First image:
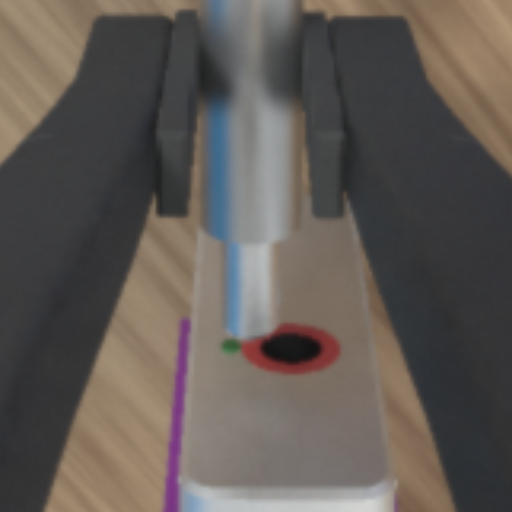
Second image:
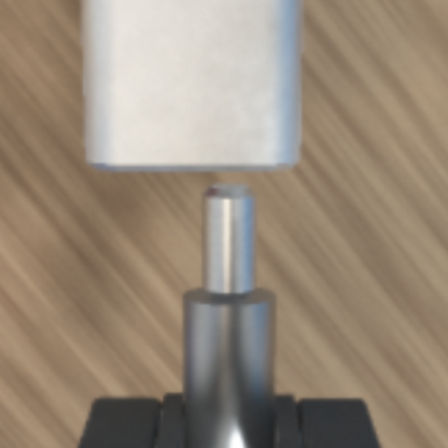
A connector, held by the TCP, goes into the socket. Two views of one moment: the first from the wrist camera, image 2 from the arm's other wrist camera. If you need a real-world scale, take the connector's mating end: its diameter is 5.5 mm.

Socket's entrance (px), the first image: (291, 348)
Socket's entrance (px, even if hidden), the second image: (189, 141)
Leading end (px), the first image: (249, 330)
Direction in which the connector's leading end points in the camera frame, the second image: [0.00, -0.96, -0.26]
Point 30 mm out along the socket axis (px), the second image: (191, 426)
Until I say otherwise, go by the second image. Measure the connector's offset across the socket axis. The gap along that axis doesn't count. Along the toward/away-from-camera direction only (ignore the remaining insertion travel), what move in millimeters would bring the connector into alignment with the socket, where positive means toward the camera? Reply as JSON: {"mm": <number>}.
{"mm": -3.7}
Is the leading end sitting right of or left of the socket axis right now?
Right
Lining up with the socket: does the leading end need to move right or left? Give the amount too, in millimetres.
4.0 mm left
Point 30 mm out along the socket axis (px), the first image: (293, 54)
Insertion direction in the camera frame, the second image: [0.00, -0.97, -0.26]
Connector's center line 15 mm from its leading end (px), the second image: (229, 333)
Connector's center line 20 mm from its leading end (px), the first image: (250, 130)
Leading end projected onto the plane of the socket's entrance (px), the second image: (230, 145)
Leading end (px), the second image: (229, 186)
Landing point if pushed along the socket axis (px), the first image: (249, 367)
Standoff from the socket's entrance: 3.9 mm
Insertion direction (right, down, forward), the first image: [0.00, 0.97, 0.26]
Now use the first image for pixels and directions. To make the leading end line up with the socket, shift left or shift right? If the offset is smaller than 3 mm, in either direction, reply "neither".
Right
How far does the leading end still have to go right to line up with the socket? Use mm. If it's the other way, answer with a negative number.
4.0
